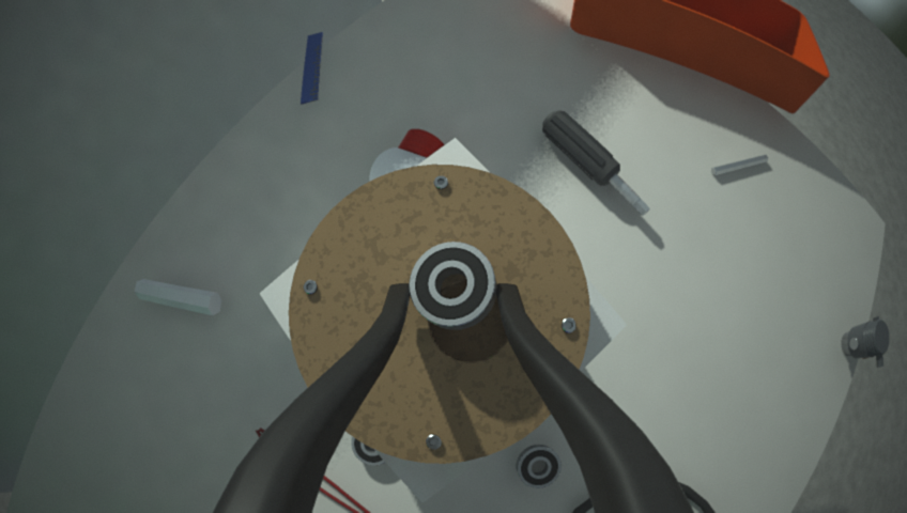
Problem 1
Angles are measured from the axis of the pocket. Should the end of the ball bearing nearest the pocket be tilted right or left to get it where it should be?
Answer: left

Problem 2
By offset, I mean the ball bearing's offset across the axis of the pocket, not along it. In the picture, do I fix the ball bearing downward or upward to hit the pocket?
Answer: Fix it downward in the picture.

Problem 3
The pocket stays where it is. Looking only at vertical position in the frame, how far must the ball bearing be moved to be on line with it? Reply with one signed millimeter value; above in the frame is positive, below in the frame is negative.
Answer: -10 mm

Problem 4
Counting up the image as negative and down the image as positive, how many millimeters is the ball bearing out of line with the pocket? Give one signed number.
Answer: -10 mm

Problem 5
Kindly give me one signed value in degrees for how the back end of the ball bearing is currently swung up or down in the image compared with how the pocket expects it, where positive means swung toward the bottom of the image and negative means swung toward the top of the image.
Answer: -4°

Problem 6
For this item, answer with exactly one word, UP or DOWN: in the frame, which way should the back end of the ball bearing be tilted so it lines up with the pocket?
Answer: DOWN

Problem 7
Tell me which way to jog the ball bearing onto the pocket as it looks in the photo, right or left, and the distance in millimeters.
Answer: Right, 5 millimeters

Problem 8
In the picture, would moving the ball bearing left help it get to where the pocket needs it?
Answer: No
